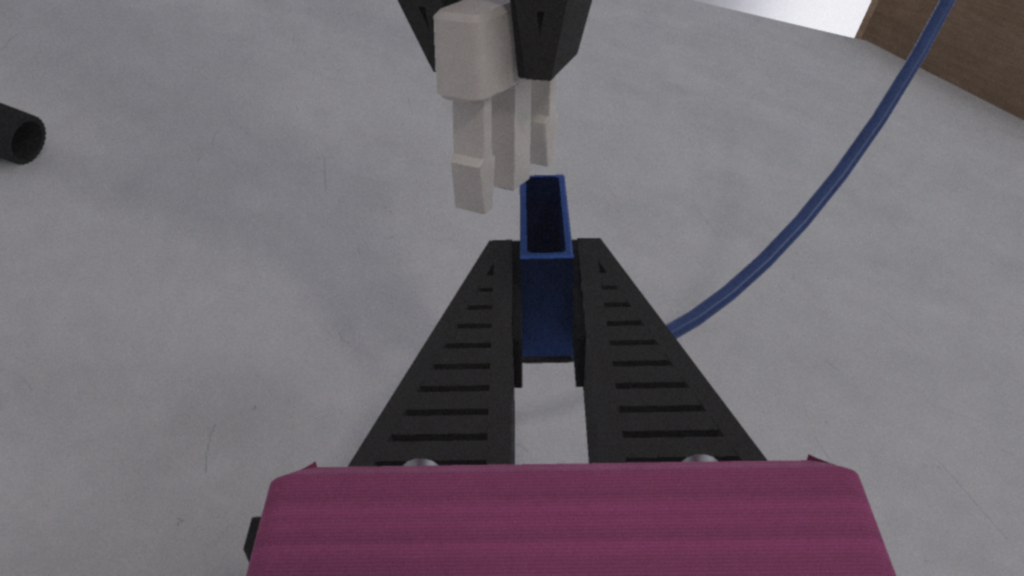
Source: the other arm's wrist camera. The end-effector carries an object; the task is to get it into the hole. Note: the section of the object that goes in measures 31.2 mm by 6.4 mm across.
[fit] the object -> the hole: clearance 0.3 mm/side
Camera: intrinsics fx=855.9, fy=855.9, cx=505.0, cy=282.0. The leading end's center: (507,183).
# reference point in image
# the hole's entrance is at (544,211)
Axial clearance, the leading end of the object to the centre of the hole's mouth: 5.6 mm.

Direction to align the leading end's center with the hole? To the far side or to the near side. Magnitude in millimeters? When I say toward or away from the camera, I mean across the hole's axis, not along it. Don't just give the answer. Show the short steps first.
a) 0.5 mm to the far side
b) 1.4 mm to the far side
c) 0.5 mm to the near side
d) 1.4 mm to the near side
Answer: Leading end at (507,183), hole at (544,211)
Gap along the axis ≈ 5.6 mm
Pushed straight in, it lands at (508,209)
Its miss has a component of 3.4 px to the far side
Scale that way ≈ 2.37 px/mm
Offset = 3.4 / 2.37 = 1.4 mm
Final answer: d
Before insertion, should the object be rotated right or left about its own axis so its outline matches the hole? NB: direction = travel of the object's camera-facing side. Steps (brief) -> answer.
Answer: Across its leading end, its midline runs from (492,179) to (521,186)
Matched to the hole, that would run from (490,183) to (523,183)
So it's rolled about 28° left
Final answer: Right
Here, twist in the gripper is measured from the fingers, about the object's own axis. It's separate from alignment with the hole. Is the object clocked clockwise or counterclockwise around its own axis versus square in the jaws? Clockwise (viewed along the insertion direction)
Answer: Clockwise
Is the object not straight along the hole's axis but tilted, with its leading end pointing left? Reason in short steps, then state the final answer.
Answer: Leading end at (507,183)
30 mm back along its center line: (507,23)
If it were straight, that would be at (502,25)
The difference has a component of 5.7 px right
At about 5.78 px/mm, that's 5.7 / 5.78 = 1.0 mm
Its back end leans asin(1.0 / 30) = 2° that way, so its leading end points left
Final answer: Yes
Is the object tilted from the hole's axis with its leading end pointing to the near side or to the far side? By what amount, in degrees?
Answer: 2° to the near side
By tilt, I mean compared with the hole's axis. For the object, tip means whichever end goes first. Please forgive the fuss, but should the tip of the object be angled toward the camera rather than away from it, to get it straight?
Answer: No
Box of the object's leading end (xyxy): [453, 155, 554, 214]
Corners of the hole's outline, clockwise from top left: (525,177), (558,176), (566,252), (527,253)
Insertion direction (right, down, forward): [0.03, 0.85, 0.53]
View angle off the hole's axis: 63°
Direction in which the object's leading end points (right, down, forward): [0.00, 0.86, 0.51]
